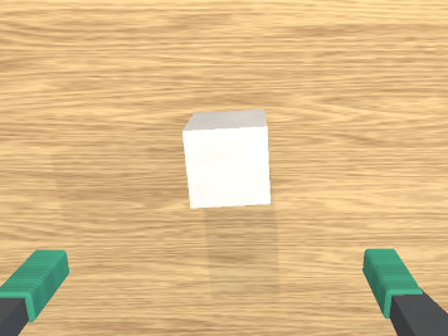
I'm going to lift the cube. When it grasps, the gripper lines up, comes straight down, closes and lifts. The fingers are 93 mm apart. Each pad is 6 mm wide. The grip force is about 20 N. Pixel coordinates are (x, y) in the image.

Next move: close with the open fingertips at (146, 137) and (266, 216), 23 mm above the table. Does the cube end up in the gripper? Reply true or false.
false
